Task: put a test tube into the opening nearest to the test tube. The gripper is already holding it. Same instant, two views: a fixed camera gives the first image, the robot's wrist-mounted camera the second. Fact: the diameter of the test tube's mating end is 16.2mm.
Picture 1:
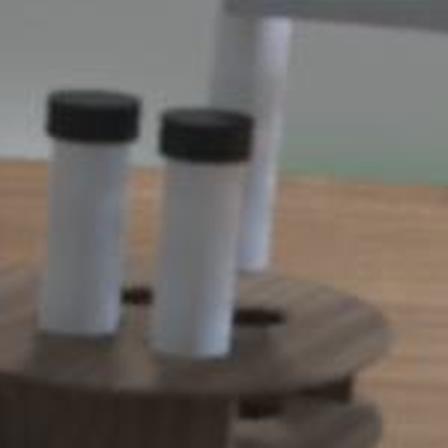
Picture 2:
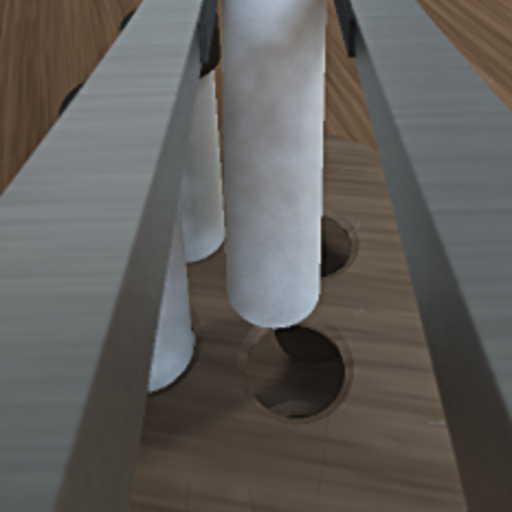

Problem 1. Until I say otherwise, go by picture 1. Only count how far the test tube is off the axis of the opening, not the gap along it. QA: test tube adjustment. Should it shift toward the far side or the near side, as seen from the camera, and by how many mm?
Far side, 1.9 mm
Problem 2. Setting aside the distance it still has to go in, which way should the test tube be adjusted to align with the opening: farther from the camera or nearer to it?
Farther
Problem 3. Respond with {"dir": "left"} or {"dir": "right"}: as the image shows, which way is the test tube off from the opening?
{"dir": "left"}
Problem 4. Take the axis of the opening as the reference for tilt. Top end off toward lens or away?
away
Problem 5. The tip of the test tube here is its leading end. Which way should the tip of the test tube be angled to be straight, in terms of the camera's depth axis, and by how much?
Away from the camera, 2.3°
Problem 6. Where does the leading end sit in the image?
(228, 267)
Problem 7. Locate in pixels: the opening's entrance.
(248, 314)
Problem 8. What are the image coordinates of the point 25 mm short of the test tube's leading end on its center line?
(239, 157)
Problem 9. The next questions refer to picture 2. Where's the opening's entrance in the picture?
(294, 363)
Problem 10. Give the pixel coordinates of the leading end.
(272, 289)
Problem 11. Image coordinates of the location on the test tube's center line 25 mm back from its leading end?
(273, 167)
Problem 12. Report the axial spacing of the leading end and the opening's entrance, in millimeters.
11.0
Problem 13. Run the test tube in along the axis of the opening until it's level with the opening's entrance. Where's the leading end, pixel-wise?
(275, 339)
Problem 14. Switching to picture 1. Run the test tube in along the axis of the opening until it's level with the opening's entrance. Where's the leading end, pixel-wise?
(224, 315)
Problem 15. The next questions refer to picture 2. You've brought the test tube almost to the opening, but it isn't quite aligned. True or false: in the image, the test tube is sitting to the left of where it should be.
True
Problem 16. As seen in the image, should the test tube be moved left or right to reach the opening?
Right
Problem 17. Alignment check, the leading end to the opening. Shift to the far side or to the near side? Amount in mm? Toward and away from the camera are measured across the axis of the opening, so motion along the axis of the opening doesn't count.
4.4 mm to the near side
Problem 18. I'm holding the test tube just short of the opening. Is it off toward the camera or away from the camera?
It's off away from the camera.
